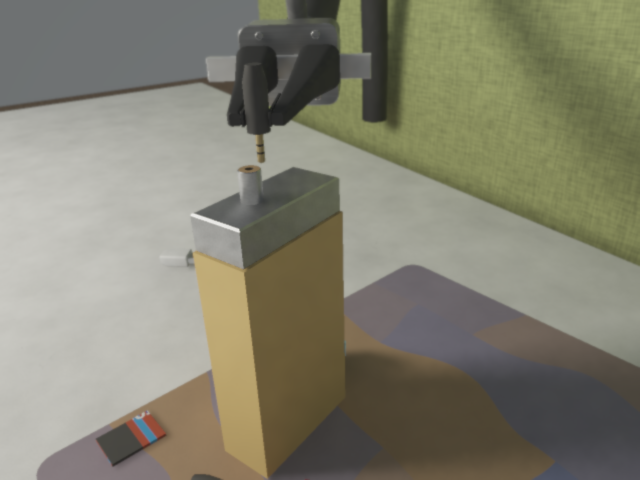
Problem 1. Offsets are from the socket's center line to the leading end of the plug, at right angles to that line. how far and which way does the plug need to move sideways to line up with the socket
5.7 mm left
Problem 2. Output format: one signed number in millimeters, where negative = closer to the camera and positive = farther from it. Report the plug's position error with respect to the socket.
3.1
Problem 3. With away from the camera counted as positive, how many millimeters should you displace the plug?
-3.1 mm
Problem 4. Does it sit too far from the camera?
Yes.
